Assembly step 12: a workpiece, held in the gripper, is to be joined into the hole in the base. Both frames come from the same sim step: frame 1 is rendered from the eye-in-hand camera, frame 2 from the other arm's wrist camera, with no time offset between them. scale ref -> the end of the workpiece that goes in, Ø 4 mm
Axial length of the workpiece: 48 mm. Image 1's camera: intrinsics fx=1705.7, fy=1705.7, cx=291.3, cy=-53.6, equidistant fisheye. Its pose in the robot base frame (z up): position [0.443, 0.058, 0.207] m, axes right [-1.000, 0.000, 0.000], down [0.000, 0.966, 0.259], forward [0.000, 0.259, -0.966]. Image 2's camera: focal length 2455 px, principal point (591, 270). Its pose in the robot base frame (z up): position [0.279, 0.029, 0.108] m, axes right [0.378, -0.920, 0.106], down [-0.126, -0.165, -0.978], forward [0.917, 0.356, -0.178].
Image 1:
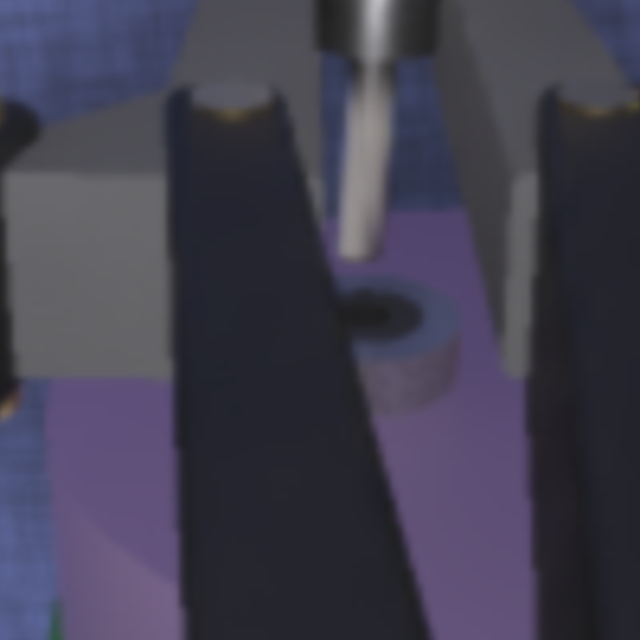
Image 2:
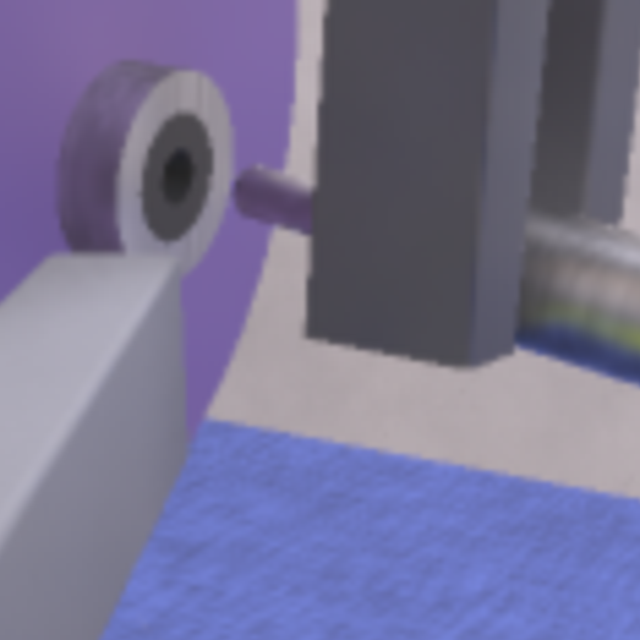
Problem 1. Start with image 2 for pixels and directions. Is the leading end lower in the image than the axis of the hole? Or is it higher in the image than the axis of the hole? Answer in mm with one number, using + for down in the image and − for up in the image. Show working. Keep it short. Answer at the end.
Leading end at (244, 188), hole at (177, 177)
Gap along the axis ≈ 5.5 mm
Pushed straight in, it lands at (181, 176)
Its miss has a component of 0.8 px up in the image
Scale that way ≈ 13.35 px/mm
Offset = 0.8 / 13.35 = 0.1 mm
Answer: -0.1
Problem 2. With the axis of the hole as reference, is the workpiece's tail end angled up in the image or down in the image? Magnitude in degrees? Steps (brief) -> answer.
Leading end at (244, 188)
30 mm back along its center line: (601, 298)
If it were straight, that would be at (617, 253)
The difference has a component of 46.9 px down in the image
At about 14.35 px/mm, that's 46.9 / 14.35 = 3.3 mm
Its tail end leans asin(3.3 / 30) = 6° that way, so its leading end points up in the image
Answer: down, 6°
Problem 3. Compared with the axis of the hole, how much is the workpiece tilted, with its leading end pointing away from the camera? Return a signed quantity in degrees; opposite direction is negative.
+2
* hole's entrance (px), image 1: (365, 316)
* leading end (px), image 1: (359, 257)
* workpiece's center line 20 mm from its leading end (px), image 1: (375, 22)
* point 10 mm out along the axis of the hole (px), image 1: (367, 207)
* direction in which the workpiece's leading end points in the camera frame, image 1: [-0.05, 0.99, 0.16]
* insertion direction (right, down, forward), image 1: [0.00, 0.97, 0.26]
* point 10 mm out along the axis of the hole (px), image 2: (294, 197)
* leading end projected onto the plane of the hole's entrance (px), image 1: (358, 315)
